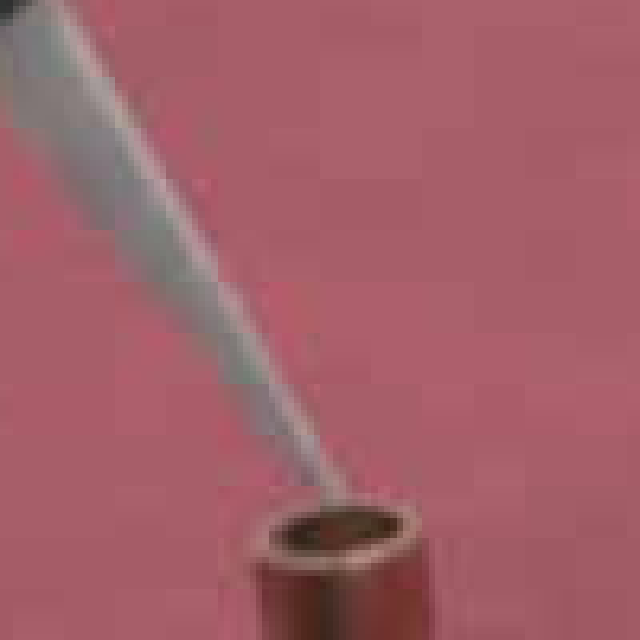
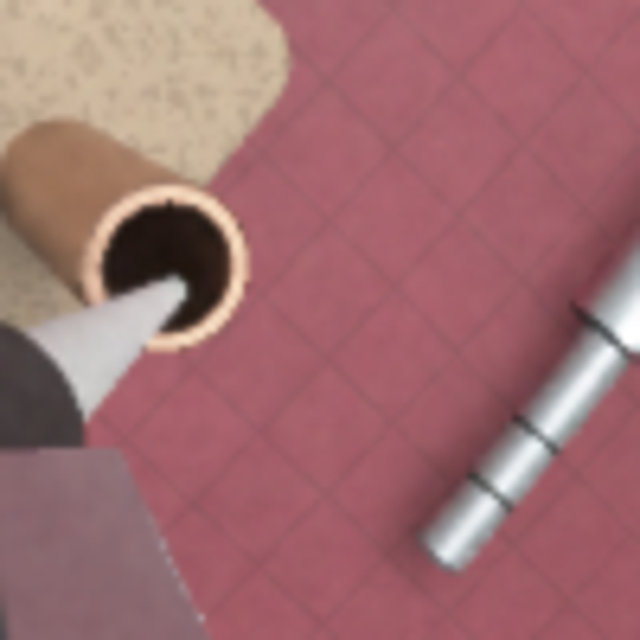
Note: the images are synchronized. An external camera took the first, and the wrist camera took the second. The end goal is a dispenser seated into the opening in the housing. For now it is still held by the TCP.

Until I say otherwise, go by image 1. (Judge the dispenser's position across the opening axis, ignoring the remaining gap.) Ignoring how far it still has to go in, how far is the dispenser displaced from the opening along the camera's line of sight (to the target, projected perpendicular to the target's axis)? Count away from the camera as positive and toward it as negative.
-1.2 mm
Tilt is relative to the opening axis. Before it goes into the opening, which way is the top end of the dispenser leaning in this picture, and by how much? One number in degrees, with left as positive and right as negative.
26°
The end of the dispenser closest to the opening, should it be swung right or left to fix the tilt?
It should be swung left.
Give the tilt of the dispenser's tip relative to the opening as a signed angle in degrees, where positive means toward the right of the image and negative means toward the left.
+26°
